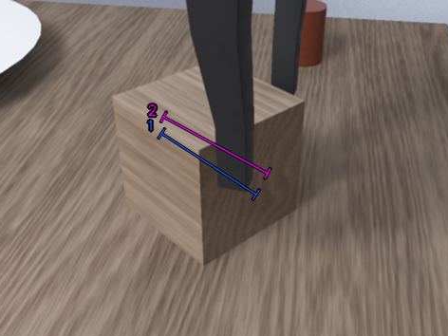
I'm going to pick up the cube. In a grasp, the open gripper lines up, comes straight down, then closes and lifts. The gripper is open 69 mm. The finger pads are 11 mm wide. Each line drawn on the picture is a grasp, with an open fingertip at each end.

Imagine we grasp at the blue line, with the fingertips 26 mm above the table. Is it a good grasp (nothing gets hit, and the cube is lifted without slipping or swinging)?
Yes.
